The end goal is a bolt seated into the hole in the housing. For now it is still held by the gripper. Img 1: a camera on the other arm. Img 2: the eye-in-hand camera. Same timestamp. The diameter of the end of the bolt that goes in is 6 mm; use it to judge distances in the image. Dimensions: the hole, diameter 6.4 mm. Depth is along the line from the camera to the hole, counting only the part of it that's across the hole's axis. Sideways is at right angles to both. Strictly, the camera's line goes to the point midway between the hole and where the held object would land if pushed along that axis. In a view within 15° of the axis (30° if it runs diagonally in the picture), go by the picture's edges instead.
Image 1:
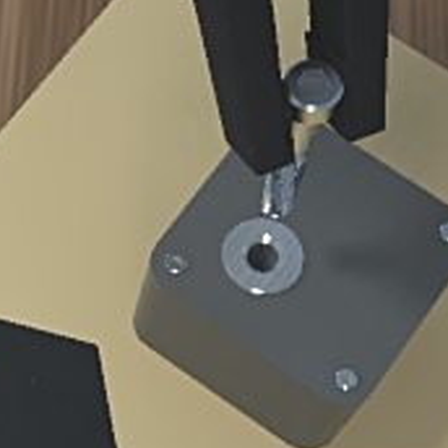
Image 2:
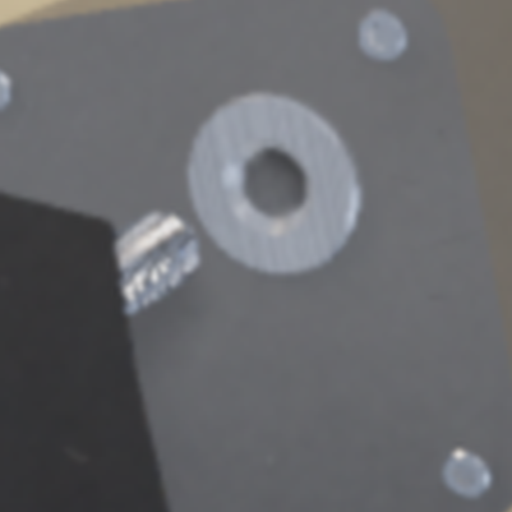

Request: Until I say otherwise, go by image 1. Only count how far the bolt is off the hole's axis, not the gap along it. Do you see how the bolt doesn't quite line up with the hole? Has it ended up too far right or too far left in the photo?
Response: It's ended up too far left.
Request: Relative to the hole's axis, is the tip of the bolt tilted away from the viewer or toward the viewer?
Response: Away
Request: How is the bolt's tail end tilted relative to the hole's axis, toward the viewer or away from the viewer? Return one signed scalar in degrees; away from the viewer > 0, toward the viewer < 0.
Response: -2
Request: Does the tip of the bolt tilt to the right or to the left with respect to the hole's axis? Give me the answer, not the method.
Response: Right
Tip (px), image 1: [276, 203]
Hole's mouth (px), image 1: [263, 254]
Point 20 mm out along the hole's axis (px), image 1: [286, 207]
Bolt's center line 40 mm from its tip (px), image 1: [313, 83]
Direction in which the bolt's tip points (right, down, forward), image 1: [0.04, 0.31, 0.95]
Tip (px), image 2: [168, 247]
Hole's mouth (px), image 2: [268, 187]
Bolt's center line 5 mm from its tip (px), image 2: [139, 264]
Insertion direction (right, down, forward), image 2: [0.55, -0.32, 0.77]
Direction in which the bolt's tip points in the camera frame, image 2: [0.51, -0.28, 0.81]
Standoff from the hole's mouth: 21 mm
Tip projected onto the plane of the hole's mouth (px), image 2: [285, 175]
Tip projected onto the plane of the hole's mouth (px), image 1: [253, 252]
